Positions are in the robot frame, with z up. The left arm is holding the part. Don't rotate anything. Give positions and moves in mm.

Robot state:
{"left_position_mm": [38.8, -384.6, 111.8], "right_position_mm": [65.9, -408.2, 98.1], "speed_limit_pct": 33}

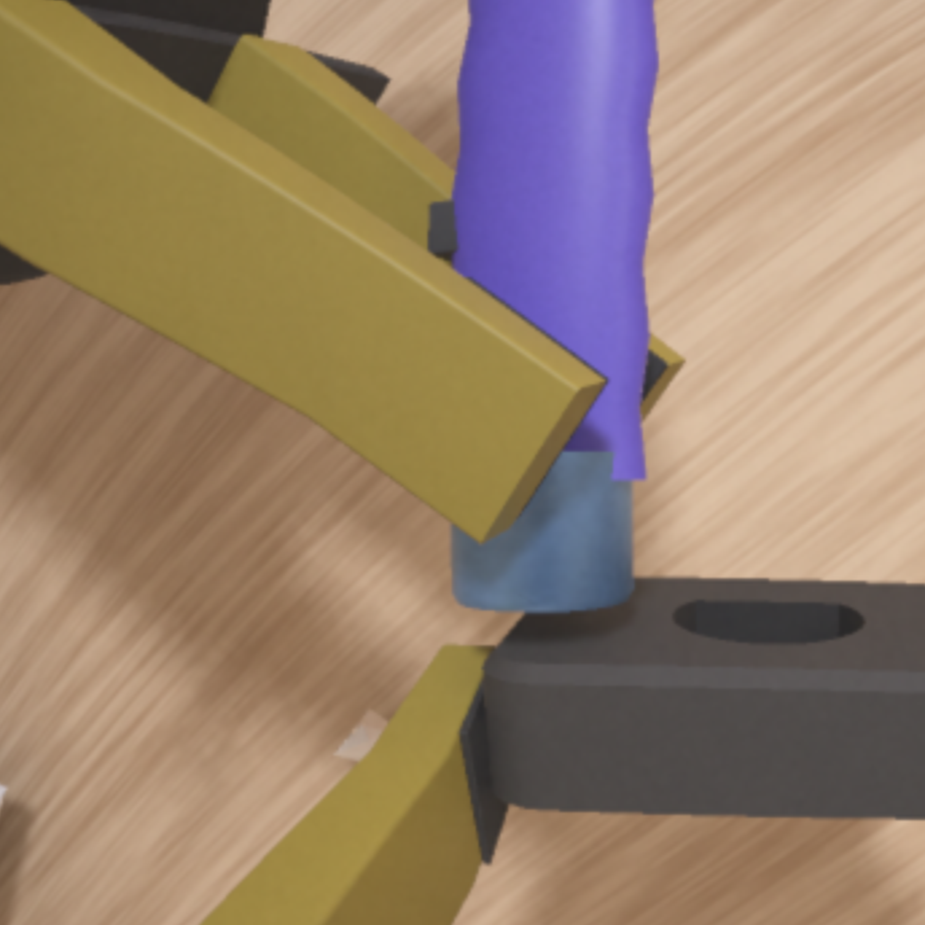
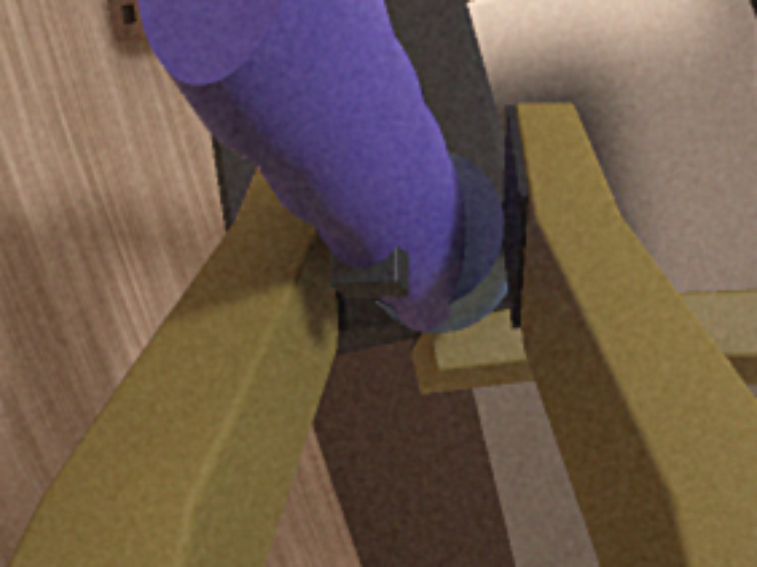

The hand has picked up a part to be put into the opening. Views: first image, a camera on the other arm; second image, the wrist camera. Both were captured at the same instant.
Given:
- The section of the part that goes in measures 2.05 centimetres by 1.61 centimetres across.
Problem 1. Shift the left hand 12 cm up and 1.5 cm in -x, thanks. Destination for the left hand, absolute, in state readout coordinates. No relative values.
[23.8, -384.6, 231.8]
